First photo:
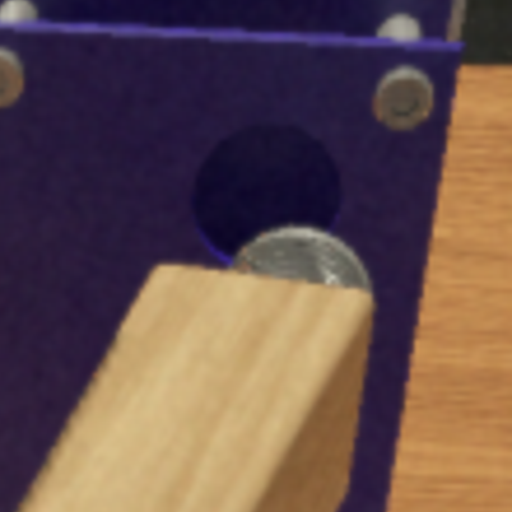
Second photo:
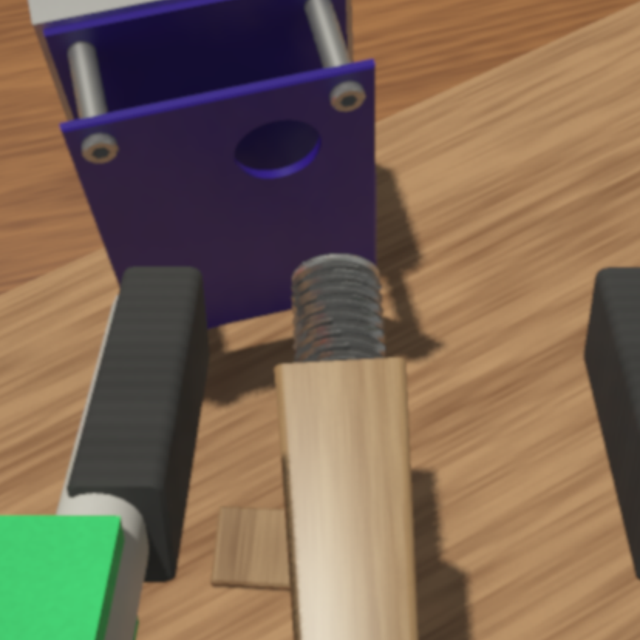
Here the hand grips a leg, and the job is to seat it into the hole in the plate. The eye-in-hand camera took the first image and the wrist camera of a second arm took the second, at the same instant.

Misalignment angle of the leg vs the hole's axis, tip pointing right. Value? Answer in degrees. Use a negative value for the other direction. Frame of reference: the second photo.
11
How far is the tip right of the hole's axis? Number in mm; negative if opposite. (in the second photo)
3.8
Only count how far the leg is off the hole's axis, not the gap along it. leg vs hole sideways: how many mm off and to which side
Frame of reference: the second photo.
3.8 mm, right
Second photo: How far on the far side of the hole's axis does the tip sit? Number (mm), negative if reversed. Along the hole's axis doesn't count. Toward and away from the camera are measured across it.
0.6
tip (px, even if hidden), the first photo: [297, 301]
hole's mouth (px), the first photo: [266, 199]
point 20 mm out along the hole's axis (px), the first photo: [261, 263]
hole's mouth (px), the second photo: [277, 149]
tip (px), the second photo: [335, 276]
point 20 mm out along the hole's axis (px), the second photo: [301, 236]
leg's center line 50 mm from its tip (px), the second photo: [350, 549]
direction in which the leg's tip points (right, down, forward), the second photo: [-0.05, -0.88, 0.46]
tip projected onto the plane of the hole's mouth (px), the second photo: [298, 146]
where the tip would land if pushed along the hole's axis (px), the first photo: [300, 203]
